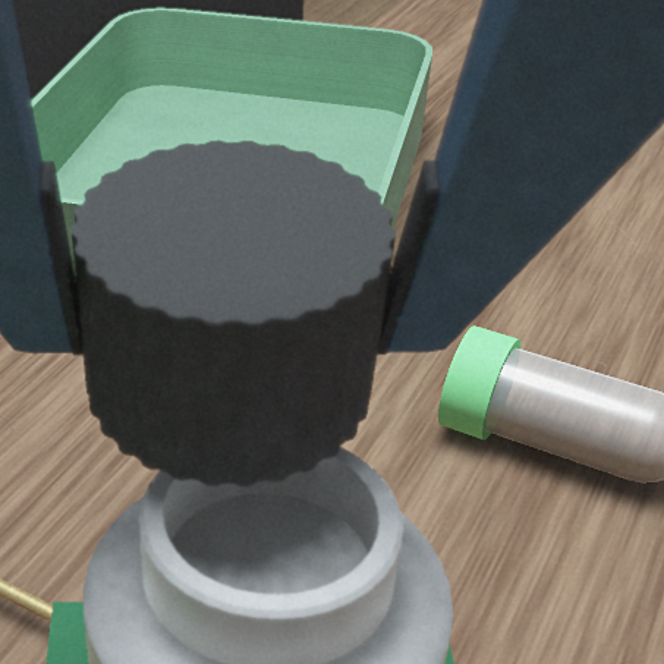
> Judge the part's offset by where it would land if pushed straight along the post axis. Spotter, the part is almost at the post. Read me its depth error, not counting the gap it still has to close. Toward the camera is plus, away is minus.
-19 mm
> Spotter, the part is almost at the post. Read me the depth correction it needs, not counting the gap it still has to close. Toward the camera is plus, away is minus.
+19 mm
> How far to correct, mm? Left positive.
-7 mm
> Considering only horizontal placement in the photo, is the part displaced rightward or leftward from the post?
It's displaced leftward.
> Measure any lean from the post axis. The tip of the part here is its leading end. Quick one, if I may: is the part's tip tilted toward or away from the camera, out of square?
Away
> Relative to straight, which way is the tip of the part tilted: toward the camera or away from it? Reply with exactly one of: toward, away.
away
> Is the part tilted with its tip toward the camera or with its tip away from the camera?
It's tilted 4° with its tip away from the camera.
